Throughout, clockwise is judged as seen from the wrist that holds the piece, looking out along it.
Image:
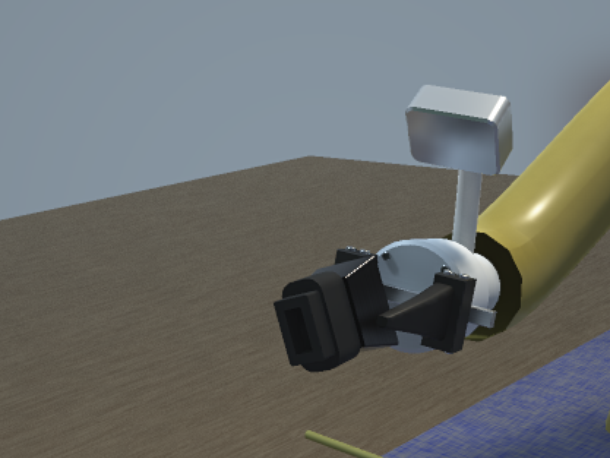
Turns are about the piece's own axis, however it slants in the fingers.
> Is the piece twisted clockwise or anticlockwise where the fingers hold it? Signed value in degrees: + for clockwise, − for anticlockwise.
26
